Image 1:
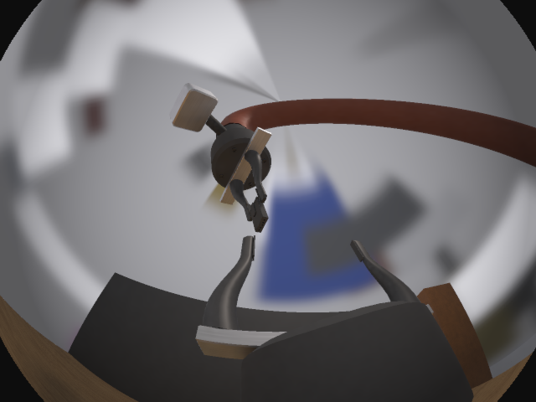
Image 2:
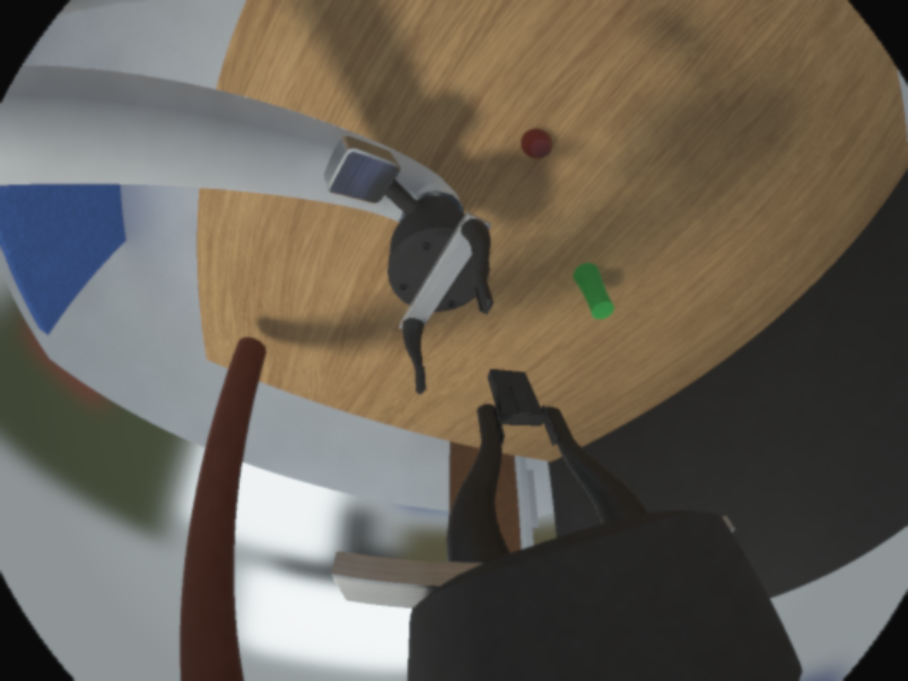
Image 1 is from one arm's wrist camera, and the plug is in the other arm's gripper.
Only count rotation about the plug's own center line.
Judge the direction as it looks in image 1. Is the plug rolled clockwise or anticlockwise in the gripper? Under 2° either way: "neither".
anticlockwise

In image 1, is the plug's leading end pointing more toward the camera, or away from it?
toward

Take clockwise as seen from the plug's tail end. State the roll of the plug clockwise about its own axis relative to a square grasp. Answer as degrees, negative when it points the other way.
+5.2

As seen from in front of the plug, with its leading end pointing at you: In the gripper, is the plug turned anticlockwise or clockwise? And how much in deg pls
anticlockwise, 5.2°

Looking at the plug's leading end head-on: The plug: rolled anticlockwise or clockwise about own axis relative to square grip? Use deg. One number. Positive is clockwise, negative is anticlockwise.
-5.2
